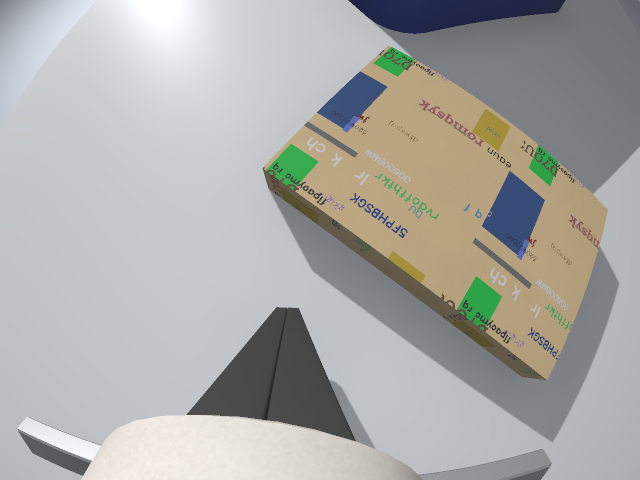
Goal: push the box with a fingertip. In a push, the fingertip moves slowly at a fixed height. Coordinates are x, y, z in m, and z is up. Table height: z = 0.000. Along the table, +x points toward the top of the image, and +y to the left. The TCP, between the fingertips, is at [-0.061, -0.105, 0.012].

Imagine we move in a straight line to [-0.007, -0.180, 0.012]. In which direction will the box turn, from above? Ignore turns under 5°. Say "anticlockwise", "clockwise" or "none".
none

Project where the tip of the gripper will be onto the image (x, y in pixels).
[456, 199]

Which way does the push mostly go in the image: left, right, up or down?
right
